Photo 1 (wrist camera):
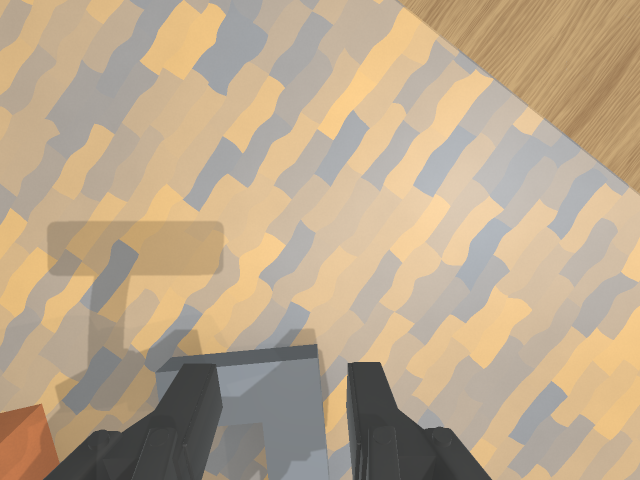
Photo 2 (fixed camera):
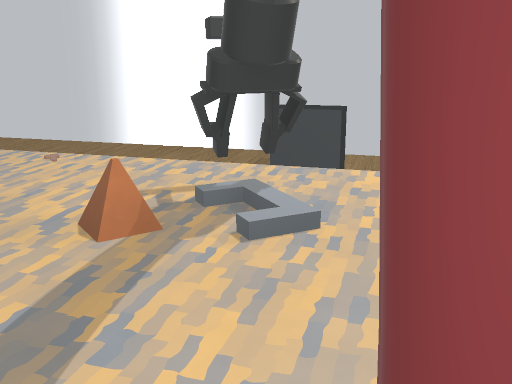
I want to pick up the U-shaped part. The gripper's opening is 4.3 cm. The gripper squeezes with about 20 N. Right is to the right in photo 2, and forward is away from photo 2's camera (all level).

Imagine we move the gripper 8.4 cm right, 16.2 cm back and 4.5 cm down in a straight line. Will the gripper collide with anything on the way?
Yes.
